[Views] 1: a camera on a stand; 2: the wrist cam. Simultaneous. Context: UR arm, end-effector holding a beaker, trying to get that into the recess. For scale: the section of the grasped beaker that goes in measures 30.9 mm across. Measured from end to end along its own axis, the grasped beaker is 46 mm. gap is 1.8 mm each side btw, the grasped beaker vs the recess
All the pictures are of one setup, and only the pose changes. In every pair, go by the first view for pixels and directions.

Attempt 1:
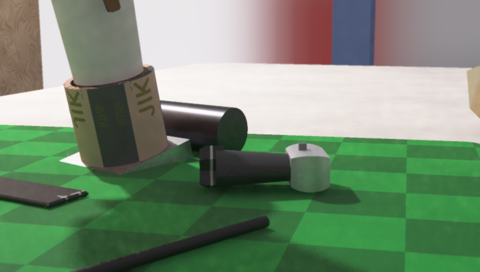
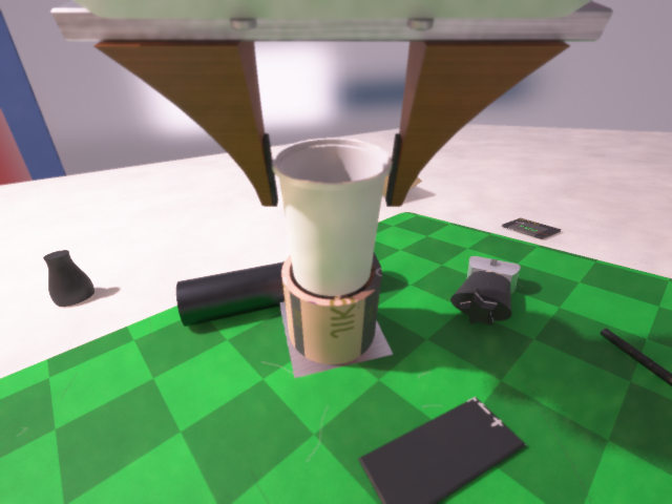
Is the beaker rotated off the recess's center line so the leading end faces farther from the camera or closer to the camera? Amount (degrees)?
0 degrees

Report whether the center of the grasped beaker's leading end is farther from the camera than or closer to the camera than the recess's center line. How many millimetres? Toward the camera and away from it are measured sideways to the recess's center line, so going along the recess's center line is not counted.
0 mm

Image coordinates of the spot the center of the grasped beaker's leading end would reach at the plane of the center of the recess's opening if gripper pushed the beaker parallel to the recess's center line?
(109, 75)

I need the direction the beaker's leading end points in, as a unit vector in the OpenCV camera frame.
[0.14, 0.93, 0.33]

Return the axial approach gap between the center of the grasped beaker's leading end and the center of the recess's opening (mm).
0 mm

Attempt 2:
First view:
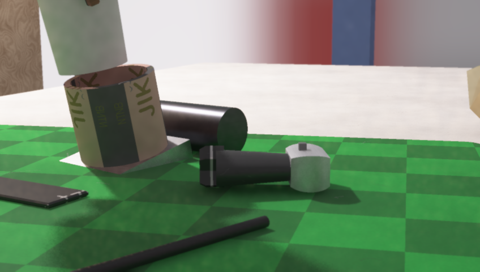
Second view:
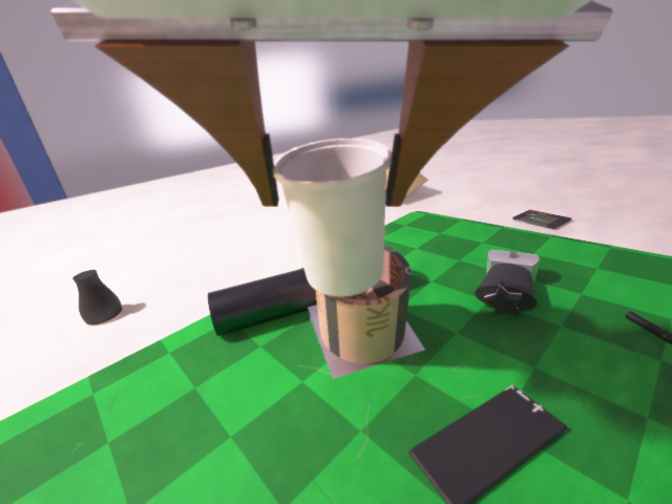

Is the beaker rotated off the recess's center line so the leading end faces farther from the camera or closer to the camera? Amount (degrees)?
Closer, 4 degrees

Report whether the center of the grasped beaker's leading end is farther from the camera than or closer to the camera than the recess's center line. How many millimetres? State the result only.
Farther, 6 mm

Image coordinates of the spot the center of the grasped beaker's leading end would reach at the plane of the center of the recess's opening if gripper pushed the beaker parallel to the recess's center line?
(95, 75)

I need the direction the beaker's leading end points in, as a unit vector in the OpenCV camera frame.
[0.16, 0.95, 0.27]

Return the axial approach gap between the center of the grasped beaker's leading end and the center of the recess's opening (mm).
4 mm

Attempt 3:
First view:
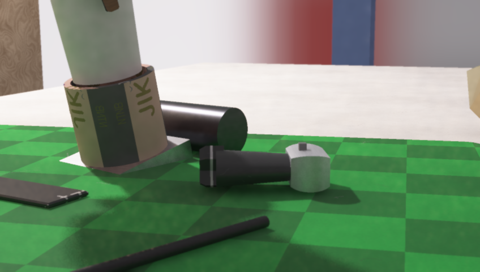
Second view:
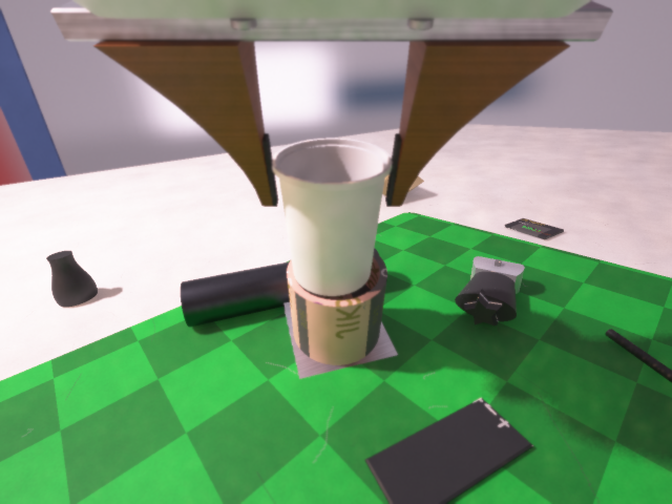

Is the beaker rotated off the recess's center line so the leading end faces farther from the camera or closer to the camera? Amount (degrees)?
0 degrees

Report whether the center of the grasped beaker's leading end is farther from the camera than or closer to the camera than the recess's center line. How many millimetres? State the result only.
Farther, 2 mm

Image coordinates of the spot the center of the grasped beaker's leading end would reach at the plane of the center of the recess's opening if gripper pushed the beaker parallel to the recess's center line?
(107, 75)

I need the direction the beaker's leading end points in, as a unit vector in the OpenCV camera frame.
[0.14, 0.93, 0.33]

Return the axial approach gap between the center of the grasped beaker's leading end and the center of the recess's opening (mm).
0 mm

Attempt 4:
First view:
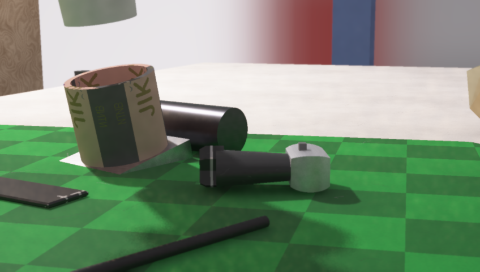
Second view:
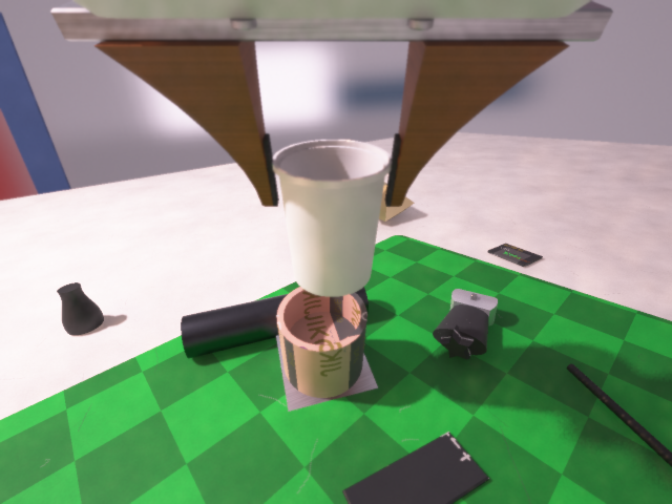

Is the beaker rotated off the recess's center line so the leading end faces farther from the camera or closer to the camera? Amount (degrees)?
Closer, 1 degree

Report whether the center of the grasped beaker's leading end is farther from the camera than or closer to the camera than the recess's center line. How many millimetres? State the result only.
Closer, 4 mm

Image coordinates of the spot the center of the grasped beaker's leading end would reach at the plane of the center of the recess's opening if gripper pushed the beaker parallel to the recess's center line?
(112, 77)

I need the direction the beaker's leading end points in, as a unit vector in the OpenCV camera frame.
[0.12, 0.94, 0.31]

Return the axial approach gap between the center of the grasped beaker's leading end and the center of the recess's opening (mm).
25 mm

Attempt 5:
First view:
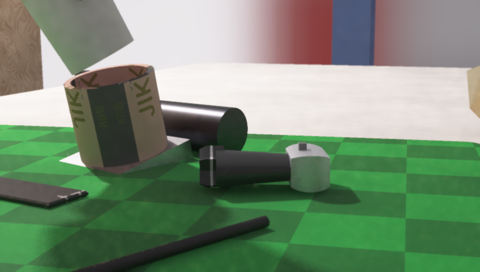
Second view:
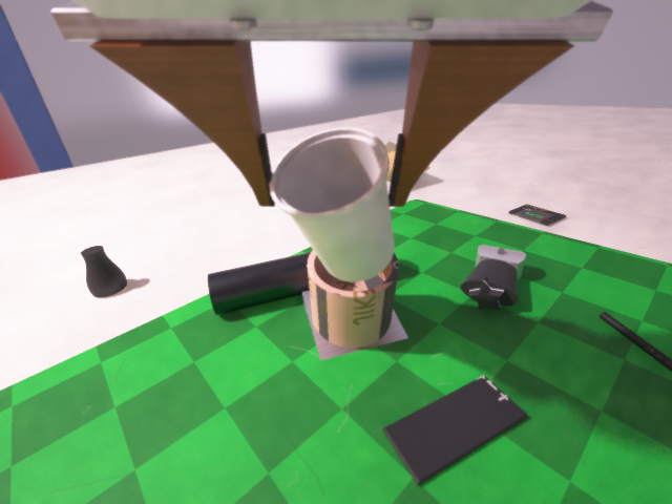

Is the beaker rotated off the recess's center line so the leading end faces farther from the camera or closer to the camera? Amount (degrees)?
Closer, 8 degrees

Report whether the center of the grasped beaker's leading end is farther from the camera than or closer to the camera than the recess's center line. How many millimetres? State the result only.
Closer, 2 mm

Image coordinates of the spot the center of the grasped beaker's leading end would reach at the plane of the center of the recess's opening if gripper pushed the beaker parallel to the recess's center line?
(107, 77)

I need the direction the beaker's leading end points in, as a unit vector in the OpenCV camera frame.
[0.48, 0.85, 0.24]

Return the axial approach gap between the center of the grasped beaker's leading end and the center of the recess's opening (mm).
9 mm

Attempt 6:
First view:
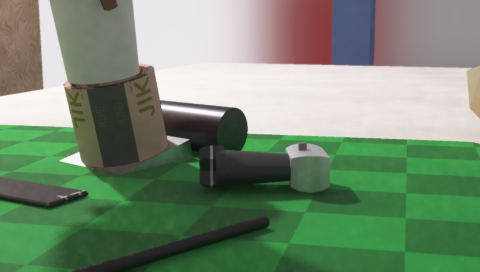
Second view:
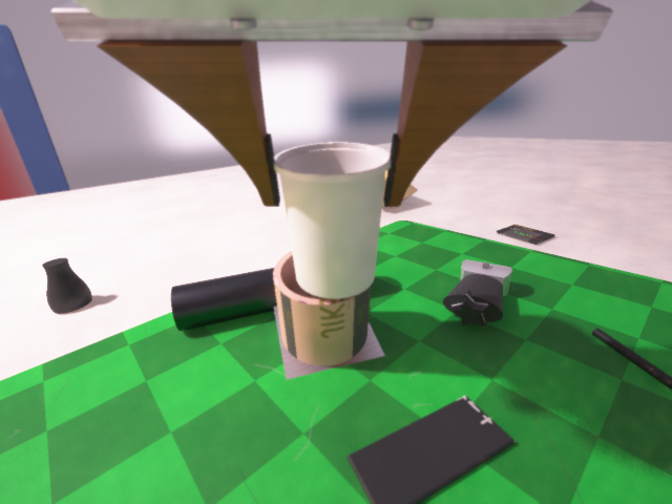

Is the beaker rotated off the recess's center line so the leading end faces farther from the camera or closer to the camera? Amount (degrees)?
Closer, 2 degrees

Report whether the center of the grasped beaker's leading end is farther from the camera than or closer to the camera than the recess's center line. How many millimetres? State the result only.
Closer, 6 mm

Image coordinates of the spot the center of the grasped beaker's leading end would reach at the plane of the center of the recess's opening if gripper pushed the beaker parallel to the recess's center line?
(104, 80)

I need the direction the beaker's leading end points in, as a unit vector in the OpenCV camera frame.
[0.10, 0.95, 0.28]

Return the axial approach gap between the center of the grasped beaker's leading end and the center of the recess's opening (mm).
2 mm
